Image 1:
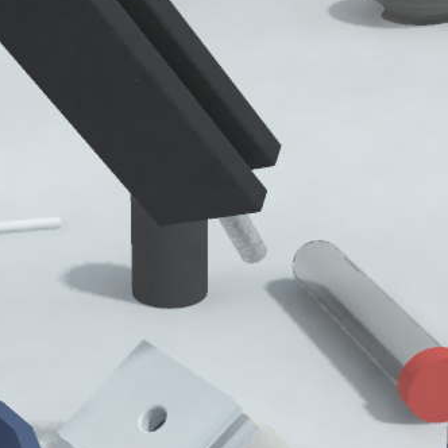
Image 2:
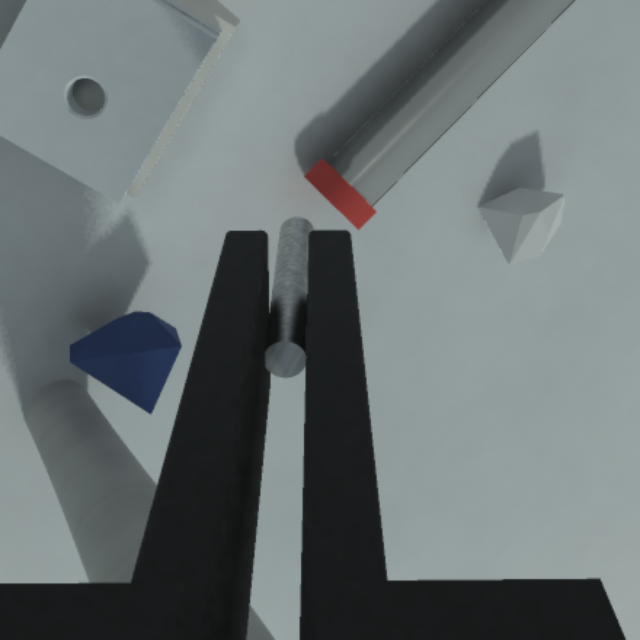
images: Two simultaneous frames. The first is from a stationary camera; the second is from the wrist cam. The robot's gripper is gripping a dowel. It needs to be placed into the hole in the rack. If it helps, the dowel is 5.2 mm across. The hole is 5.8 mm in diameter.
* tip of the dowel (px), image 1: (254, 252)
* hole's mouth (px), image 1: (152, 418)
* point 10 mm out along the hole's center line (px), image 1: (126, 391)
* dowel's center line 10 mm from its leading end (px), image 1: (236, 222)
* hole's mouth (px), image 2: (85, 97)
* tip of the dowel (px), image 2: (297, 232)
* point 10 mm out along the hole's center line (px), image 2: (71, 109)
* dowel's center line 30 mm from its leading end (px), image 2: (287, 337)
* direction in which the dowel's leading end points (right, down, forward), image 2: [0.01, -0.43, 0.90]
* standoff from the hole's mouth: 9.1 mm
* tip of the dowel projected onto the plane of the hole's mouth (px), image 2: (298, 216)
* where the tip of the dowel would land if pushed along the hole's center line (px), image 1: (276, 279)
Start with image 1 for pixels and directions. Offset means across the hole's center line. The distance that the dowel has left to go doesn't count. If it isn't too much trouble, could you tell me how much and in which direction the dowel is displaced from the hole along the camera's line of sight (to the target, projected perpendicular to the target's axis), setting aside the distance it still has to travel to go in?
8.1 mm away from the camera
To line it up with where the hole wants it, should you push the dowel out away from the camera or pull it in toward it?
Pull in
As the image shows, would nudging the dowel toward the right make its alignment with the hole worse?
Yes
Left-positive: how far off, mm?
-36.2 mm
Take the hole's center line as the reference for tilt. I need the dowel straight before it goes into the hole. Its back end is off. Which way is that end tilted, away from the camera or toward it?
Toward the camera.
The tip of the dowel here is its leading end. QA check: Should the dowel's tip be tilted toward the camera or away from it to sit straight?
The tip should be tilted 8.1° toward the camera.
